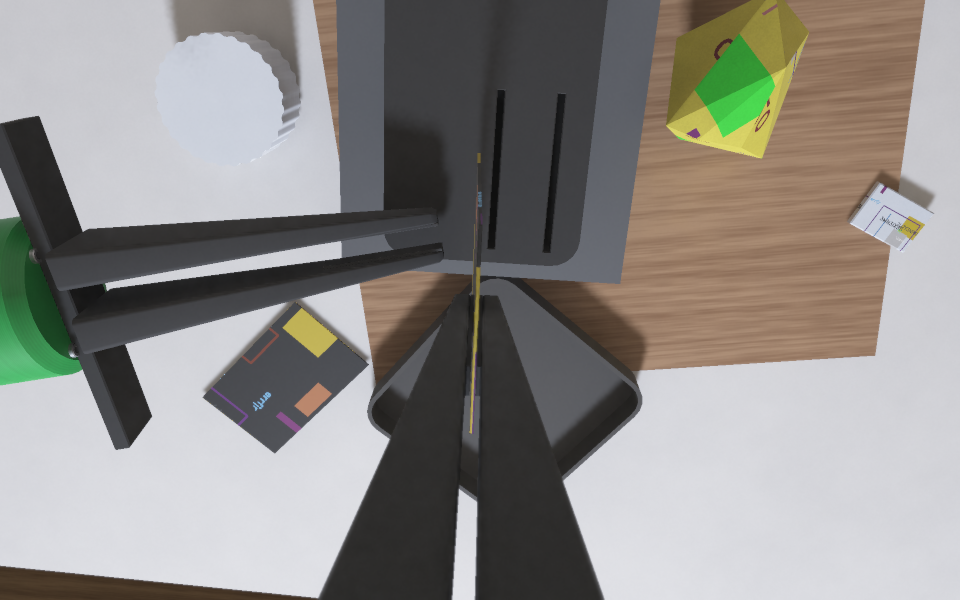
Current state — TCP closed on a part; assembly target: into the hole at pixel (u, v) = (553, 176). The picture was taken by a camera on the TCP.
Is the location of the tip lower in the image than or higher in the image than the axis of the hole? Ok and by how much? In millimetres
17.5 mm lower
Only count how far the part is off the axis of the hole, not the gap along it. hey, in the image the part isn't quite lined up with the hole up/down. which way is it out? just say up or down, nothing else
down
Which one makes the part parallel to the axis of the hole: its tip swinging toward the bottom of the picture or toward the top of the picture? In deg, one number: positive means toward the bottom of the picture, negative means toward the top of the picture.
0
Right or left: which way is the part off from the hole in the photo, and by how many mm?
Left, 27.1 mm
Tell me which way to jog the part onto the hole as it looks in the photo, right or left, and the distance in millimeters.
Right, 27.1 millimeters
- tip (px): (475, 230)
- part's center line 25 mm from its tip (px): (475, 253)
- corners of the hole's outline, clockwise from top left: (558, 93), (565, 94), (550, 252), (543, 251)
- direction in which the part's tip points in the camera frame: [-0.01, -0.38, 0.93]
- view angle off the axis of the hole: 13°
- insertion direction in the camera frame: [0.03, -0.38, 0.93]
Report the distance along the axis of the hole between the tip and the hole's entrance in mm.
Unclear when looking along the axis: probably 0 to 17 mm. A look from the side would settle it.
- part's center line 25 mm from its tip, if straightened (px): (472, 253)
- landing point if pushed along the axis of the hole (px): (476, 224)
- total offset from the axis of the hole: 32.2 mm
